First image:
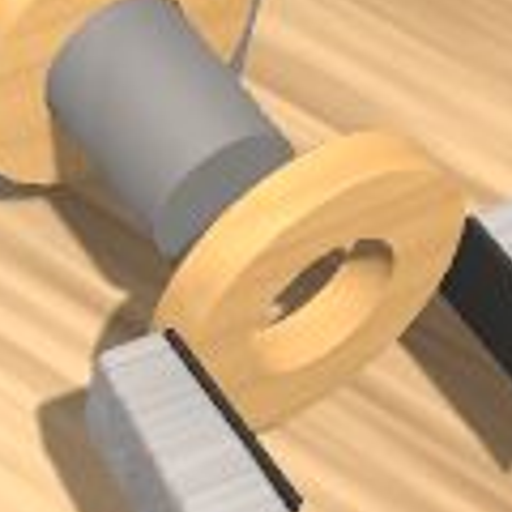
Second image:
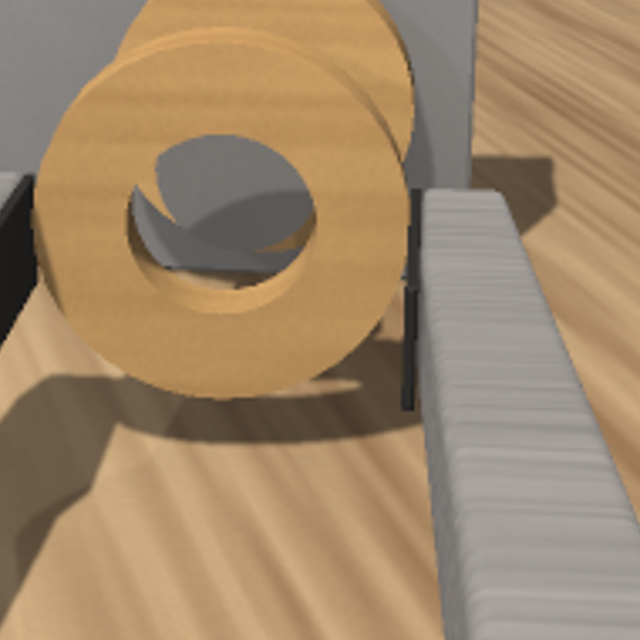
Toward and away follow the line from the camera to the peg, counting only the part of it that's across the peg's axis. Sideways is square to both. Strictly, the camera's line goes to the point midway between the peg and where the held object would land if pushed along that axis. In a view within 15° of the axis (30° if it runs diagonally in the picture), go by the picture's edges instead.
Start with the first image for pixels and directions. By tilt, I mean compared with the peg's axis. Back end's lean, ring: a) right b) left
a

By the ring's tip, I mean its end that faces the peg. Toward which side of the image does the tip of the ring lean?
Left

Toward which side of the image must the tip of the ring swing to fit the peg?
Right

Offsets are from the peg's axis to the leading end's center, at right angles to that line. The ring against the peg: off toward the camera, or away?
toward the camera

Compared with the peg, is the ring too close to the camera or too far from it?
Too close
